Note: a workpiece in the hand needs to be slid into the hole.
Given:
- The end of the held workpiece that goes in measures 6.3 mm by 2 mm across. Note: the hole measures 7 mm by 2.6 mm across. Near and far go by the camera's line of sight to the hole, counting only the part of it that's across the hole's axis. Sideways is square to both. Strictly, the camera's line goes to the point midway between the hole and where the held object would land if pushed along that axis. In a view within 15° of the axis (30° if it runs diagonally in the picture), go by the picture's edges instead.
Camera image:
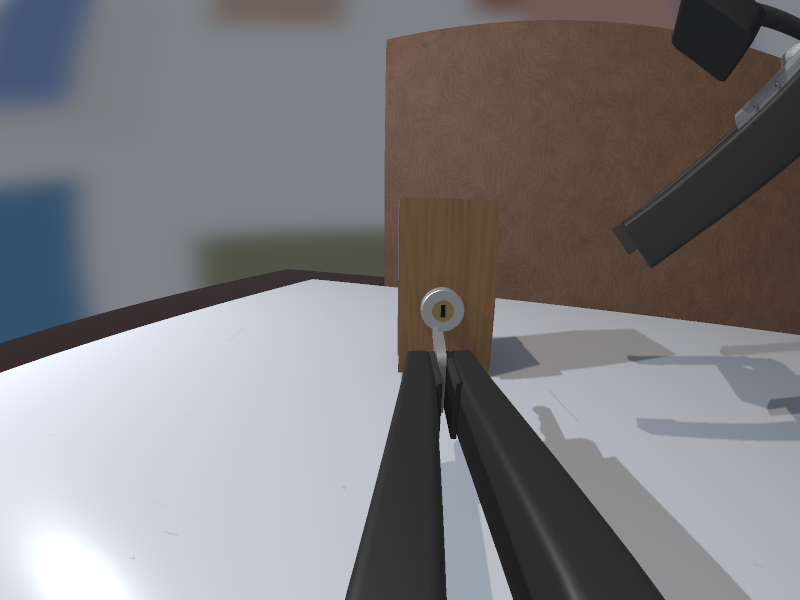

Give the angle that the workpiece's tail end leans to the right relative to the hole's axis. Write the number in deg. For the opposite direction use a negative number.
-4

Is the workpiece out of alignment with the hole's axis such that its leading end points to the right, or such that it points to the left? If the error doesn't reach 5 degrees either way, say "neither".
neither

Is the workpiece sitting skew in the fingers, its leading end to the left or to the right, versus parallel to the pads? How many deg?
3 degrees right

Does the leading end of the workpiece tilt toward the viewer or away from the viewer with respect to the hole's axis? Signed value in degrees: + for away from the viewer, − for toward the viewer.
-1
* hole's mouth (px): (443, 311)
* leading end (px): (434, 330)
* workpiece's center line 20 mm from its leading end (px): (436, 347)
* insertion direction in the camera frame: [0.00, -0.23, 0.97]
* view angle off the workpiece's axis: 21 degrees
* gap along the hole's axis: 32 mm
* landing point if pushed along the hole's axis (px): (429, 311)
